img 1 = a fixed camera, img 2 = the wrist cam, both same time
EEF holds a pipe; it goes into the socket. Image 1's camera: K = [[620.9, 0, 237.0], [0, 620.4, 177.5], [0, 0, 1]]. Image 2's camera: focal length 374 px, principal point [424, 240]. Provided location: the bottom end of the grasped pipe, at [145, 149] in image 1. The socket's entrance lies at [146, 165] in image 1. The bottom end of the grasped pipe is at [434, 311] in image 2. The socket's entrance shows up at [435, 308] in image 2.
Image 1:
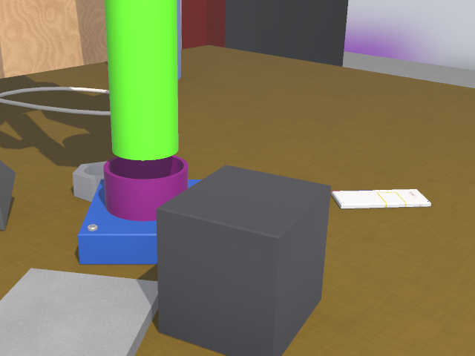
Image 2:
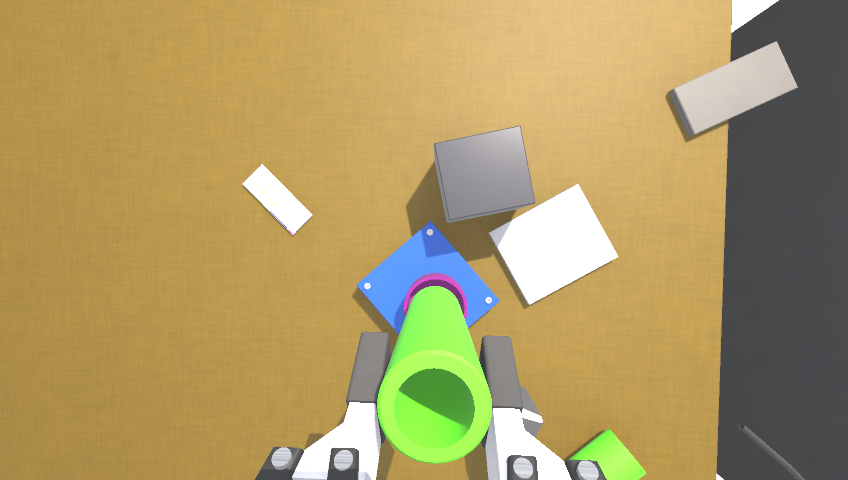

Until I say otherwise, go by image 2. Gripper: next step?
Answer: It's lined up and straight, so guide it straight in.
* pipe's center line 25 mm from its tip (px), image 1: [144, 97]
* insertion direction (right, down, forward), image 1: [-0.03, 0.93, 0.36]
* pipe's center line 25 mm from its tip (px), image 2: [434, 321]
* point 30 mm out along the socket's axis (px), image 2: [435, 318]
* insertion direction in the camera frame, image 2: [0.03, -0.01, 1.00]
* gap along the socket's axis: 8 mm
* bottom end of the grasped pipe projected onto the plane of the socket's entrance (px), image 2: [434, 309]
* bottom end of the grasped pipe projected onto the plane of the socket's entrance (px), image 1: [146, 165]
